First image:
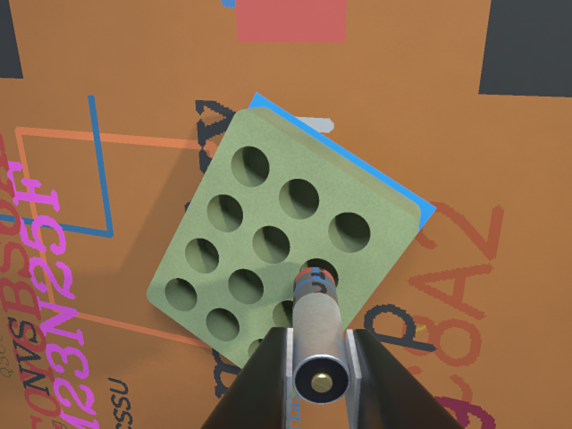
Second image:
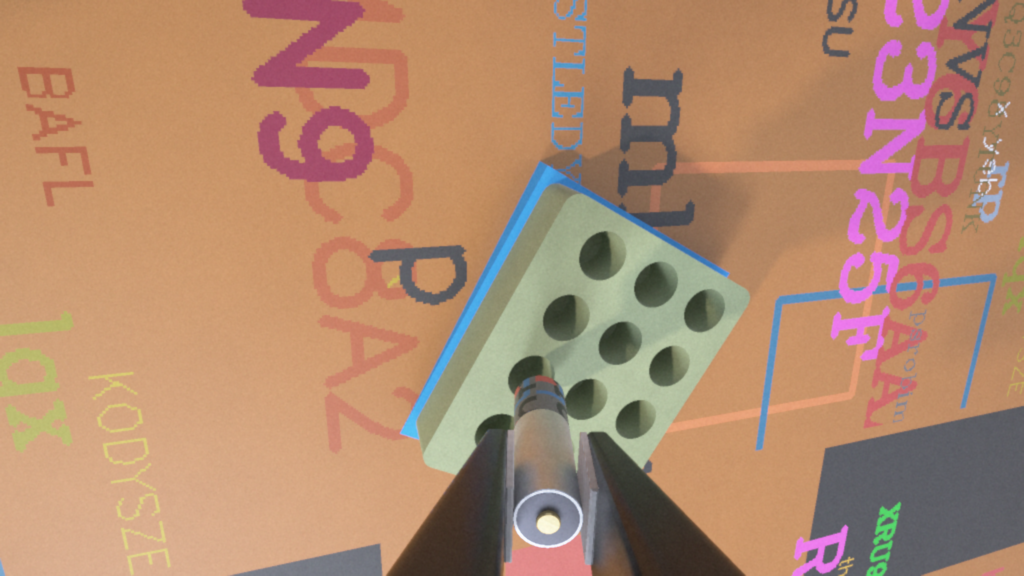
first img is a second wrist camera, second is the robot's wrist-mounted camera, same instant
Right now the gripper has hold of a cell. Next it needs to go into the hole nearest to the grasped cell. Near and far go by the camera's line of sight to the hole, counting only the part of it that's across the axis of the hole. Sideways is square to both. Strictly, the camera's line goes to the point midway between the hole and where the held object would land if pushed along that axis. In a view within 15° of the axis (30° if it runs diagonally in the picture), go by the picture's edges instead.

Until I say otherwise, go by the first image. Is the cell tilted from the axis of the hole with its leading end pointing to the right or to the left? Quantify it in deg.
16° left

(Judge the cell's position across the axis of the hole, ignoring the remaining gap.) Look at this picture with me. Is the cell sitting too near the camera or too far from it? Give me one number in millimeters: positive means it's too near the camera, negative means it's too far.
+1.4 mm

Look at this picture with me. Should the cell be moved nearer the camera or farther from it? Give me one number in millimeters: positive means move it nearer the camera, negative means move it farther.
-1.4 mm
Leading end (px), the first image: (314, 285)
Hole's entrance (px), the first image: (318, 277)
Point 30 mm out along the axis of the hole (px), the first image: (294, 315)
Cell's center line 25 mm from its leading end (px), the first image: (317, 324)
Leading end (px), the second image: (539, 397)
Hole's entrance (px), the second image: (531, 377)
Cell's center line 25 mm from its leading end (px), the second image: (542, 448)
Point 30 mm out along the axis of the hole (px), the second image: (567, 433)
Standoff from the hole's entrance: 9.6 mm
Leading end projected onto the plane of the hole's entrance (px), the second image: (529, 381)
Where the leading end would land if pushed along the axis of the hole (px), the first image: (320, 274)
